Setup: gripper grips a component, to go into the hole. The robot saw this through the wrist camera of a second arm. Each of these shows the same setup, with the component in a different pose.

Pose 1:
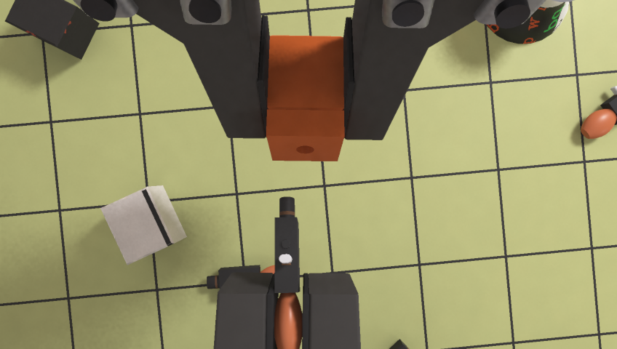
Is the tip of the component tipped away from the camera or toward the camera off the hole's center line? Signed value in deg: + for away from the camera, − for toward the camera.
0
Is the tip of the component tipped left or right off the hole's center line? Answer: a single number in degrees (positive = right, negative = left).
-2
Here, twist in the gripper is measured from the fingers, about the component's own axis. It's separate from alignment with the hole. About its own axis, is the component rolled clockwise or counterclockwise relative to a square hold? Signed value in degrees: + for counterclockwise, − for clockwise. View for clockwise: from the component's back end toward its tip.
2
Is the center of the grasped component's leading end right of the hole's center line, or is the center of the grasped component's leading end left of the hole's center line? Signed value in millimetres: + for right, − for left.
-4
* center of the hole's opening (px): (305, 149)

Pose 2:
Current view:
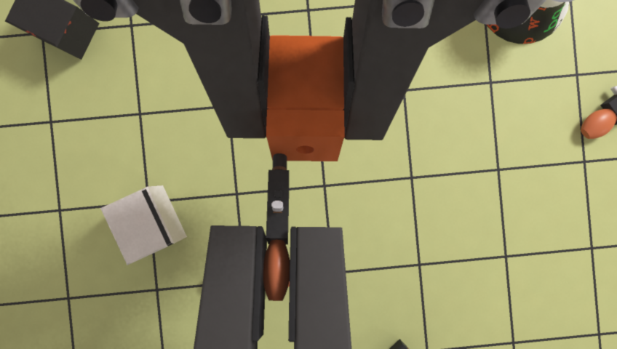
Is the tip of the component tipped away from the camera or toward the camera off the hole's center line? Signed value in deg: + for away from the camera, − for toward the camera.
3
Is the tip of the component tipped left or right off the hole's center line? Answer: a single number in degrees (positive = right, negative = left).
0
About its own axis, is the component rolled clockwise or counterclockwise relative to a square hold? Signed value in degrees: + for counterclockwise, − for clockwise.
0
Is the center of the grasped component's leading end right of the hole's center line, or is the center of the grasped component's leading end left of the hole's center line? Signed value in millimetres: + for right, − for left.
-6
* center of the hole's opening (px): (305, 149)

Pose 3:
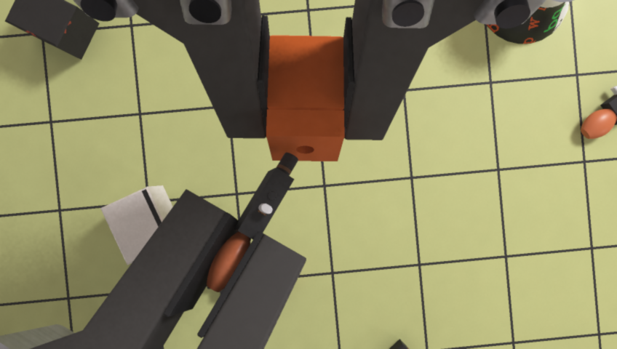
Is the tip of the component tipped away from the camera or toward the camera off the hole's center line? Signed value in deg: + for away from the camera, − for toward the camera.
-2
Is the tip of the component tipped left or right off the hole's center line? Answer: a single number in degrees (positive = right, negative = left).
29
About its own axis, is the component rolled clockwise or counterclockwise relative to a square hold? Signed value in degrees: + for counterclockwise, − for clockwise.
-18
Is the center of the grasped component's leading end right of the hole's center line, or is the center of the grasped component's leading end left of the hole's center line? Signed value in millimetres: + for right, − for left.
-3
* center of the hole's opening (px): (305, 149)

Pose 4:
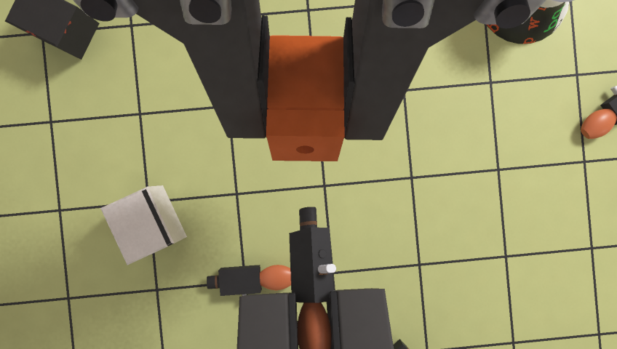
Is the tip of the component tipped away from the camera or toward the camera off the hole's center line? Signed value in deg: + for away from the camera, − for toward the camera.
0
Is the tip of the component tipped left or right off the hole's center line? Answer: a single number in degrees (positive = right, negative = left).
-3
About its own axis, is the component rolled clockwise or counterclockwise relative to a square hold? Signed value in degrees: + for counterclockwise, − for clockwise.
-30
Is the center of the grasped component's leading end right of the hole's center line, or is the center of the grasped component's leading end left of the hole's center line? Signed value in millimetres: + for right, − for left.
1
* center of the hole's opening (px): (305, 149)
